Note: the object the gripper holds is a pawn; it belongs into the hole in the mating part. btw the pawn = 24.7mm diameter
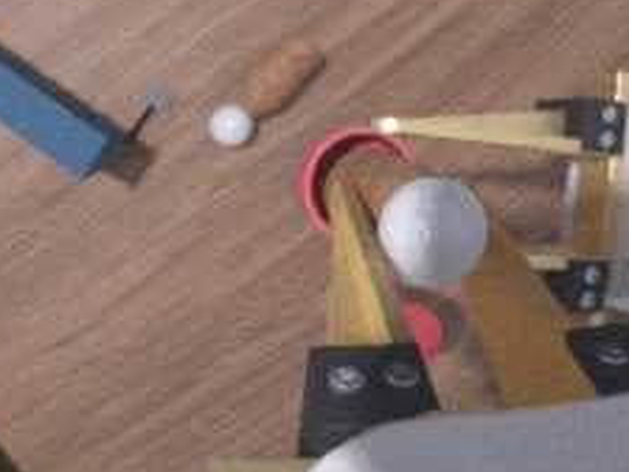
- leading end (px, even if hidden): (368, 192)
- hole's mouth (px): (363, 186)
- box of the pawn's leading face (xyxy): [325, 149, 409, 234]
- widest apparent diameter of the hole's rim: 107 px
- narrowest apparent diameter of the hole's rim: 103 px
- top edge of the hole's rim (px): (363, 132)
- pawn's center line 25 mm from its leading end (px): (391, 206)
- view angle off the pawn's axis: 15 deg
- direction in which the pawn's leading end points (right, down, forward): [-0.05, 0.01, 1.00]
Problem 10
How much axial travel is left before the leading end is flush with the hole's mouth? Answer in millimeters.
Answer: Hard to tell from nearly end-on: about 0 to 15 mm. A look from the side would settle it.
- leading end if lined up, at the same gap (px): (363, 186)
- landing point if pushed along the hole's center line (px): (367, 192)
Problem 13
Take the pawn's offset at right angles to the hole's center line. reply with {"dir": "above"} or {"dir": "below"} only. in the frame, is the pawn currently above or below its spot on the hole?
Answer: {"dir": "below"}
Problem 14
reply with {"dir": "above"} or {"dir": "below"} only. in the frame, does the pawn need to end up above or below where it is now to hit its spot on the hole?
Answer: {"dir": "above"}
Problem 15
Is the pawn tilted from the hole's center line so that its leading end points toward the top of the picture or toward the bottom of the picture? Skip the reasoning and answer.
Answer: up
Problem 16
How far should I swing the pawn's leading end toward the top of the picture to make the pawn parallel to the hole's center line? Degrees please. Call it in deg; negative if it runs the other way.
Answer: -4
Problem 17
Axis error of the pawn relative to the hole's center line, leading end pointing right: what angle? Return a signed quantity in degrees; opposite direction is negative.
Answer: -1
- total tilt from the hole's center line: 4 deg
